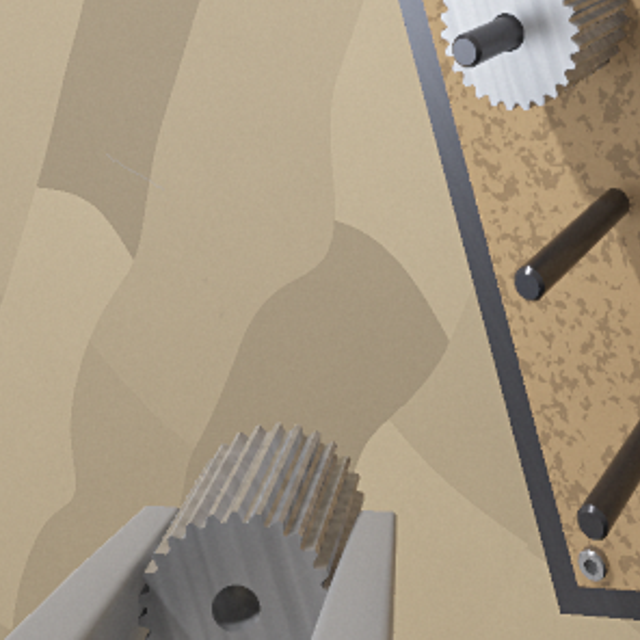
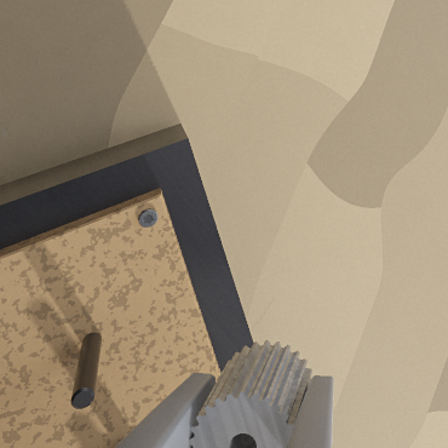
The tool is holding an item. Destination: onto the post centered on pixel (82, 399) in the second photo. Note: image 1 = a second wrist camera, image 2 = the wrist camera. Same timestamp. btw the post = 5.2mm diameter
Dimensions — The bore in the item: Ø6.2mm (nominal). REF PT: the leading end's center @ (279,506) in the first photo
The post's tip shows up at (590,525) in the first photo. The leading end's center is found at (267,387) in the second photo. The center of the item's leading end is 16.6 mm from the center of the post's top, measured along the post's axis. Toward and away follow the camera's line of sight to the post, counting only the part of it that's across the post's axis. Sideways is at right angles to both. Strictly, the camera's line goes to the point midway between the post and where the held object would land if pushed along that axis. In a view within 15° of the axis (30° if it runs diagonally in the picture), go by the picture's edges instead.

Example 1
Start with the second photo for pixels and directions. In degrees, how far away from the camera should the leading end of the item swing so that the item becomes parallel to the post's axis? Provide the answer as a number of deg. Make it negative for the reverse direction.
1
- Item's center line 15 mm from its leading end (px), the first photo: (247,581)
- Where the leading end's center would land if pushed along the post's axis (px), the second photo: (256,356)
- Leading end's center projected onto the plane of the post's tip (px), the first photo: (352,440)
